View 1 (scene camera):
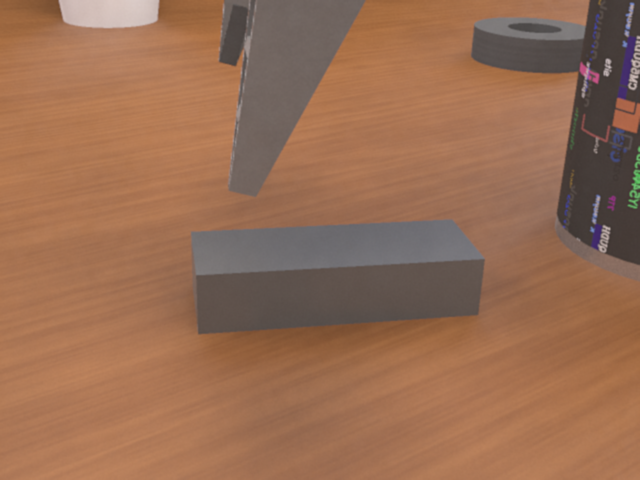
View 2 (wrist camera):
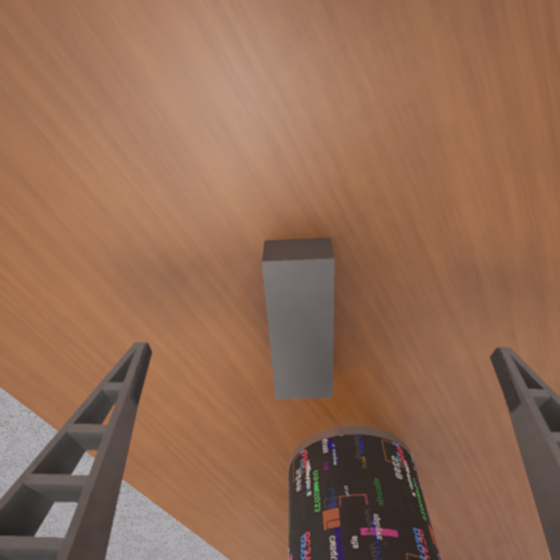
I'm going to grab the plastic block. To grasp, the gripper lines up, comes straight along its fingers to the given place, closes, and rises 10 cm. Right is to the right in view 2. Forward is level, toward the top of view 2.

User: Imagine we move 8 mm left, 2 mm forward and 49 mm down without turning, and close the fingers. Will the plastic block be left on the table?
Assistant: No.
